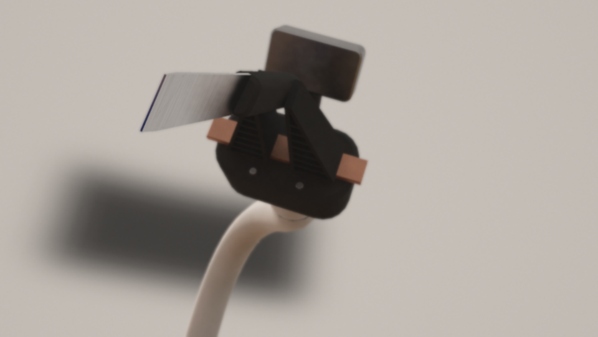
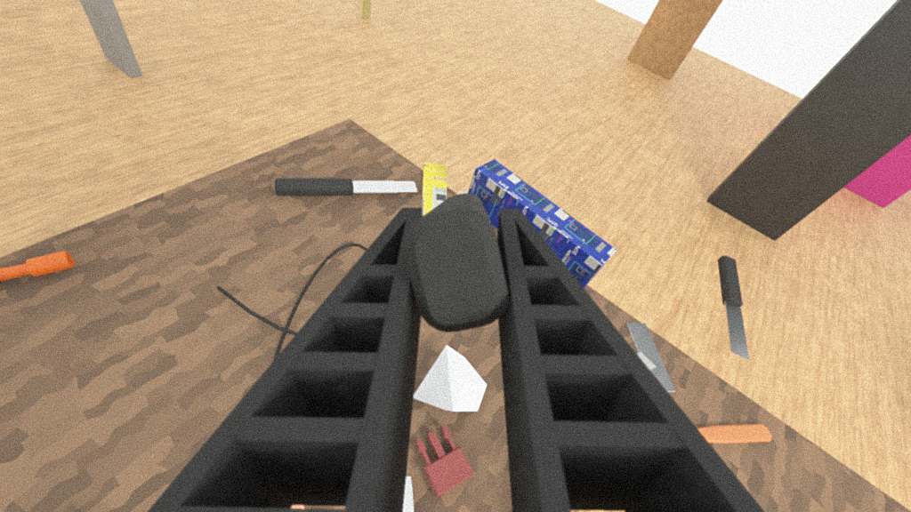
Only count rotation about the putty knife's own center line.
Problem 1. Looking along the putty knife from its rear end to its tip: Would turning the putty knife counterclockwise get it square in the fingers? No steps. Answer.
no

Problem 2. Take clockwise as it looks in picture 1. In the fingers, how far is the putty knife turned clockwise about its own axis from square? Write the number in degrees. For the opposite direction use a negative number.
13

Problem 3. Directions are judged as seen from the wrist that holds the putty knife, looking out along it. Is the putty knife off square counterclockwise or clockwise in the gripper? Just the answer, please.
counterclockwise
